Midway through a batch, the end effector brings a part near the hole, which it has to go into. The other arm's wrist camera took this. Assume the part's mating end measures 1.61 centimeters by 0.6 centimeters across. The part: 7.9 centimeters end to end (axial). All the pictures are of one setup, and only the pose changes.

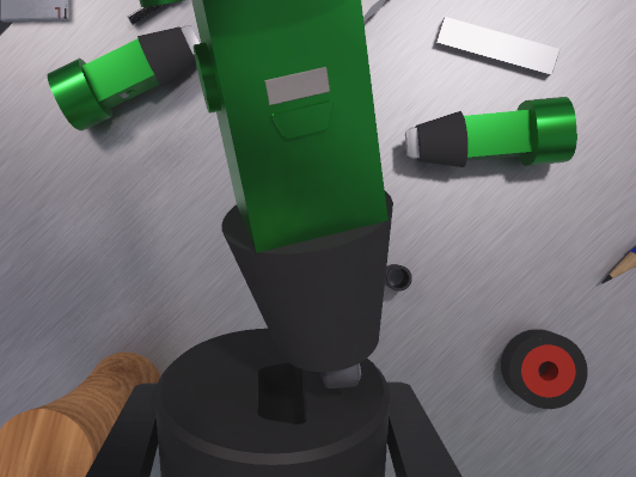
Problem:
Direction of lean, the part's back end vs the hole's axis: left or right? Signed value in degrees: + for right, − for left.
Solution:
-10
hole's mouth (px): (281, 390)

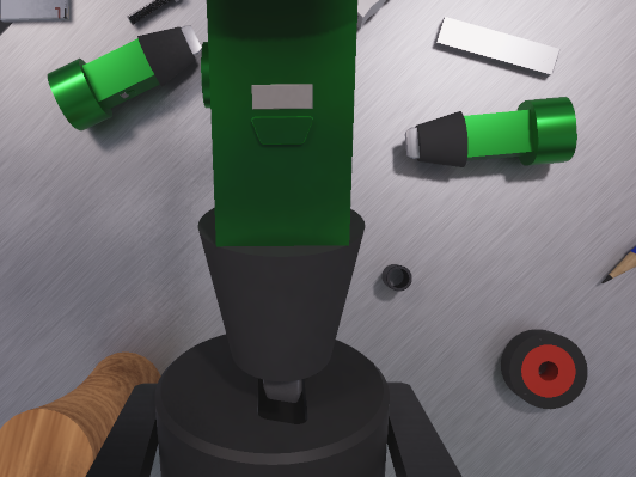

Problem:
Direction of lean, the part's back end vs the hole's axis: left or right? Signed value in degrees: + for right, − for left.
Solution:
0
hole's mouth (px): (281, 390)

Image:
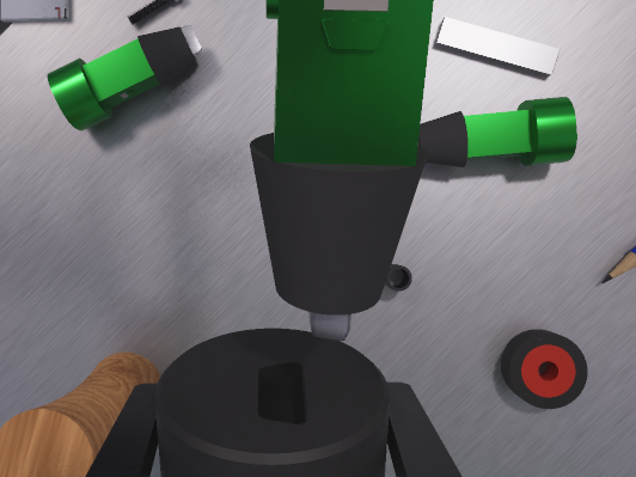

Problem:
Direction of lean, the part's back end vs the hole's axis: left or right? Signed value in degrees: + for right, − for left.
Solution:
2
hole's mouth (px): (281, 390)

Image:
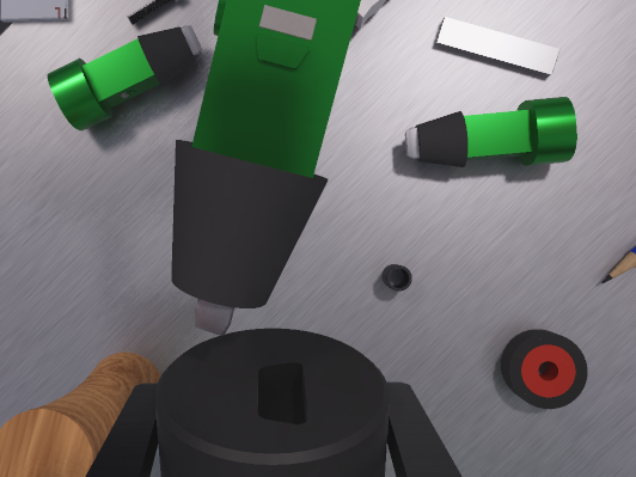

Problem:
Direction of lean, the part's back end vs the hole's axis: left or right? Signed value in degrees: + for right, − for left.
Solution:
16
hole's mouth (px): (281, 390)

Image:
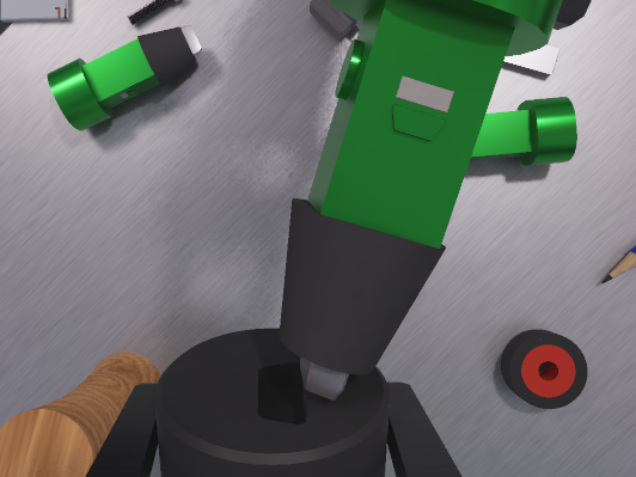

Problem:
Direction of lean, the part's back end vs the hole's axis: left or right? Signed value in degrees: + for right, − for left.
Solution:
16
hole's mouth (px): (281, 390)
